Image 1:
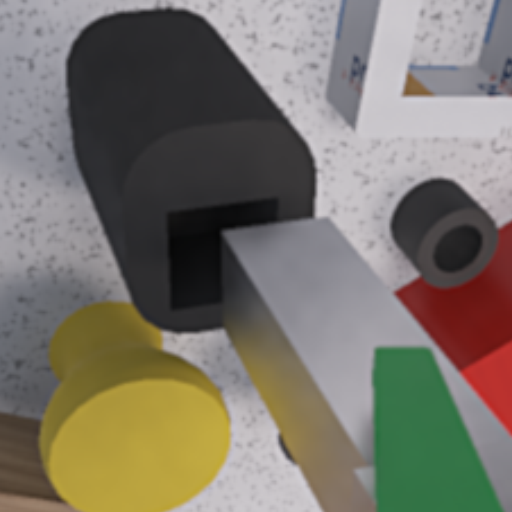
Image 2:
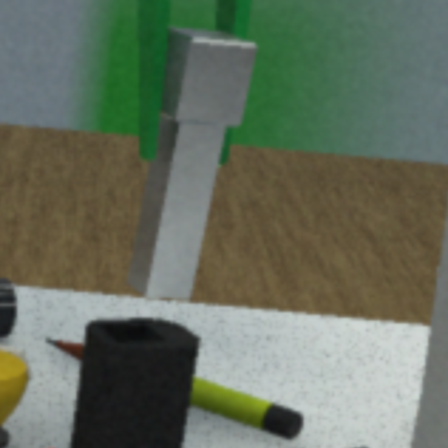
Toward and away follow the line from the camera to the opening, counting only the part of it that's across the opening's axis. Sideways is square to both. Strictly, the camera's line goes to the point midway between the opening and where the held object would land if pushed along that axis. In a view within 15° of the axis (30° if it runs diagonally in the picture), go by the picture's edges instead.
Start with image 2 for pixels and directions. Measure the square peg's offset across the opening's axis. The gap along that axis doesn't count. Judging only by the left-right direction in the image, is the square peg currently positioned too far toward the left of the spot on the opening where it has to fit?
No
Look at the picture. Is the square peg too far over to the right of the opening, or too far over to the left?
right
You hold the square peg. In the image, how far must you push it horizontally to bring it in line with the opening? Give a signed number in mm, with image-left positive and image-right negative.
+6.0 mm
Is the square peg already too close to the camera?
Yes
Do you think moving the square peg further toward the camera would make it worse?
Yes
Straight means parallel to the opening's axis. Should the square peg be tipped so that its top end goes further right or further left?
left
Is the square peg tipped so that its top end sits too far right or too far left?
right
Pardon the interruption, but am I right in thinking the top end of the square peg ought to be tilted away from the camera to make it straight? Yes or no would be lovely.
No
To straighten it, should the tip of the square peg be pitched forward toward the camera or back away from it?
The tip should be pitched back away from the camera.
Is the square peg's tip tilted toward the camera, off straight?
Yes.
